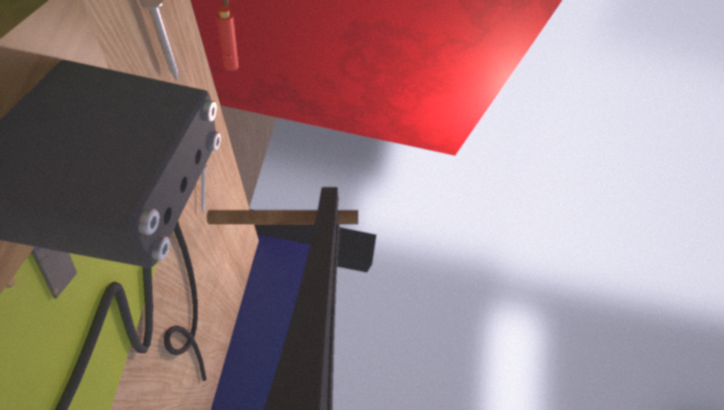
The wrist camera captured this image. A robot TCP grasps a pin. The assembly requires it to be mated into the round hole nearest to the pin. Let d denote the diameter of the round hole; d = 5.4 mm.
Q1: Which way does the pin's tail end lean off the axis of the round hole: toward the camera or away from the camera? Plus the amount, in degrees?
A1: toward, 5 degrees
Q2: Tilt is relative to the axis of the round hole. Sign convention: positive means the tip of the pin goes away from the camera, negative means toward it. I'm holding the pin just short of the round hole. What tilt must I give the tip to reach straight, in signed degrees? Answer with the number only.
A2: -5
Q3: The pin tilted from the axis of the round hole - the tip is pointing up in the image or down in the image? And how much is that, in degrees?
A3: down, 11 degrees
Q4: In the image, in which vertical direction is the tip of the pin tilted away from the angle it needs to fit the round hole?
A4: Down
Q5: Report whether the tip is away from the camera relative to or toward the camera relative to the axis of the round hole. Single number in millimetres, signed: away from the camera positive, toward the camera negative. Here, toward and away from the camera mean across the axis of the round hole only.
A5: 3.1
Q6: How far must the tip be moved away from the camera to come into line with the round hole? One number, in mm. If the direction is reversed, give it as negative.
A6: -3.1
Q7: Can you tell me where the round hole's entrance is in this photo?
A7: (167, 215)
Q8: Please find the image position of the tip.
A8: (209, 217)
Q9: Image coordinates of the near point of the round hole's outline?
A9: (163, 215)
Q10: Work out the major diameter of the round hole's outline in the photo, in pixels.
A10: 18 px
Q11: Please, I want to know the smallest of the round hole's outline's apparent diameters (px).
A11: 7 px
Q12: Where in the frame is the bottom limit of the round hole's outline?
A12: (165, 224)
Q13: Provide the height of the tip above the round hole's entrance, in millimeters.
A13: 10.8 mm
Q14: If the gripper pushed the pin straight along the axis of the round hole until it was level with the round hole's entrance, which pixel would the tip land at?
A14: (173, 210)
